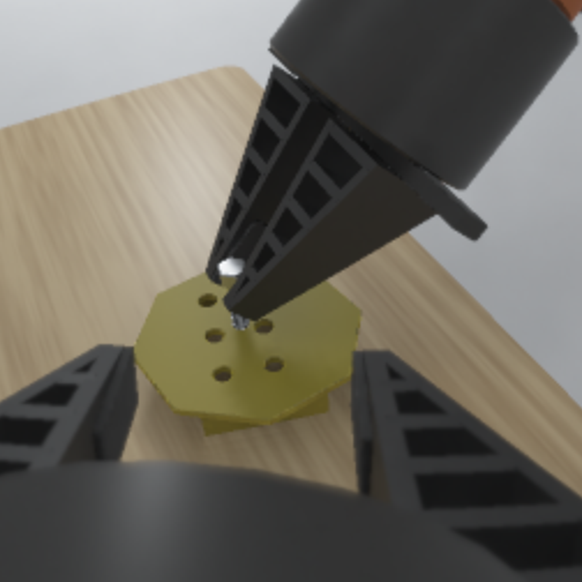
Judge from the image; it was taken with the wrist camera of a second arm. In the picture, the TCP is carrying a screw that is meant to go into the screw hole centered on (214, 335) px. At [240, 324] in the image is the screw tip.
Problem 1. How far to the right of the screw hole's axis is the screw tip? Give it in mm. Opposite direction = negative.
9.4
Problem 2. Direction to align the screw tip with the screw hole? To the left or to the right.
Left
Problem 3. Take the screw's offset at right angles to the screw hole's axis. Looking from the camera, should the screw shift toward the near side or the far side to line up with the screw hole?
Near side
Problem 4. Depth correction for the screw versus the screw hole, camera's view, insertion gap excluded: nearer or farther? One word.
nearer
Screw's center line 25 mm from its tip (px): [233, 268]
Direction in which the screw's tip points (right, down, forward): [0.04, 0.82, 0.57]
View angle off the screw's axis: 47.2 degrees
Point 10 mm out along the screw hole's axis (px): [211, 314]
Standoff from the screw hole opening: 1.6 mm
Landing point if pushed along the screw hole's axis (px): [241, 327]
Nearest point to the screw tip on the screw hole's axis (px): [214, 332]
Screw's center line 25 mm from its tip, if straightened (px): [233, 268]
